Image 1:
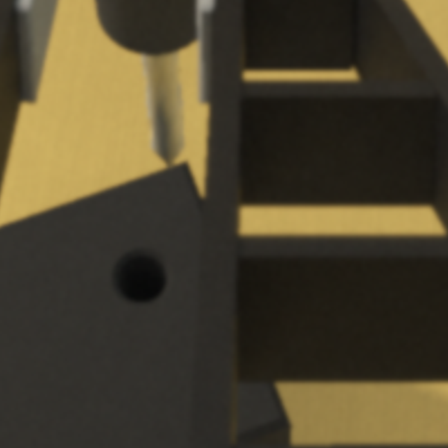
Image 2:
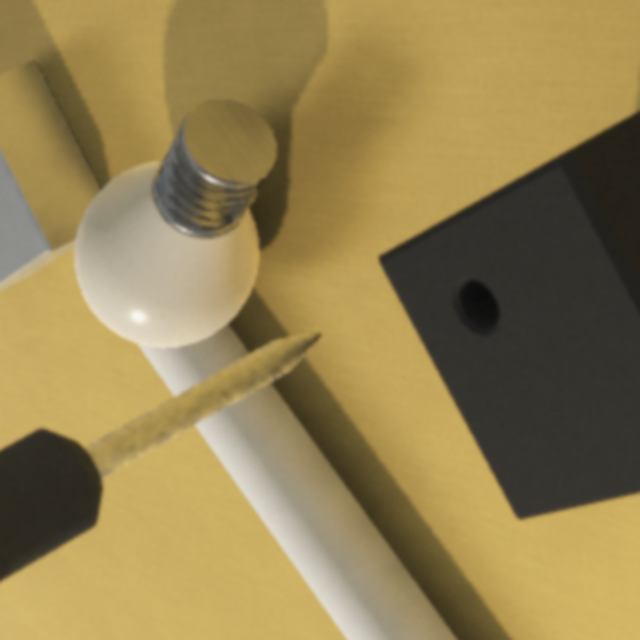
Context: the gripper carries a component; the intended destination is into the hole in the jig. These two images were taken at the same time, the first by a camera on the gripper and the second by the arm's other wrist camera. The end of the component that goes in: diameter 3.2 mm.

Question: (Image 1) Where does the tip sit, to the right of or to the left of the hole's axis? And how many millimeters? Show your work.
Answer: Tip at [170, 165], hole at [142, 276]
Gap along the axis ≈ 13.9 mm
Pushed straight in, it lands at [175, 227]
Its miss has a component of 38.5 px to the right
Scale that way ≈ 9.98 px/mm
Offset = 38.5 / 9.98 = 3.9 mm
Final answer: Right, 3.9 mm

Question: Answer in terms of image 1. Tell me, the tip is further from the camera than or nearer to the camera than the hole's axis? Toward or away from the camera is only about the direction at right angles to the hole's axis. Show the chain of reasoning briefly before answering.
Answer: Image 1: tip at [170, 165], hole at [142, 276]
Image 2: tip at [320, 334], hole at [475, 306]
Let g be the gap along the axis, d the offset away from image 1's camera, and s the offset to the right in image 1
s ≈ 3.9 mm
In image 1 it looks 9.8 mm out along the axis: 0.39 g + 0.92 d - 0.02 s = 9.8
In image 2 it looks 13.1 mm out along the axis: 0.79 g + 0.59 d - 0.18 s = 13.1
Solving: g = 13.8 mm, d = 4.9 mm
Final answer: Further
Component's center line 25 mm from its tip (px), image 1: [158, 31]
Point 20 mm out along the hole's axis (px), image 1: [130, 188]
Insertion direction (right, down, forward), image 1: [-0.02, 0.61, 0.80]
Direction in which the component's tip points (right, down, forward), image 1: [-0.02, 0.61, 0.80]
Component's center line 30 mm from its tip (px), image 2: [60, 481]
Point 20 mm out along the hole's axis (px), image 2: [315, 400]
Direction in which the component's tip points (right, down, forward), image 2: [0.82, -0.47, 0.34]
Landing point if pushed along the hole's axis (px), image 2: [428, 272]
